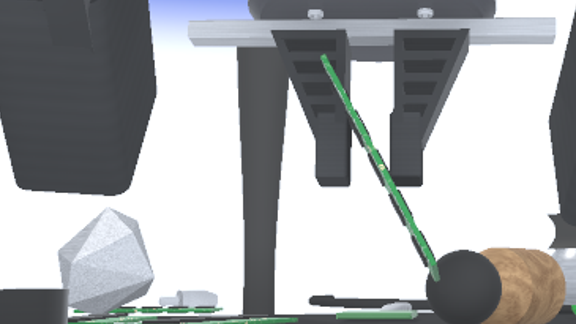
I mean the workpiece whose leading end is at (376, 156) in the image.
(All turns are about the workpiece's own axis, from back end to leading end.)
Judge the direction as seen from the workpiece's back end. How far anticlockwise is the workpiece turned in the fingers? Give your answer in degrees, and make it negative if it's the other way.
-27.9
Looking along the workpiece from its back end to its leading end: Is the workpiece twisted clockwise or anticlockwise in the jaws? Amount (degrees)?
27.9° clockwise
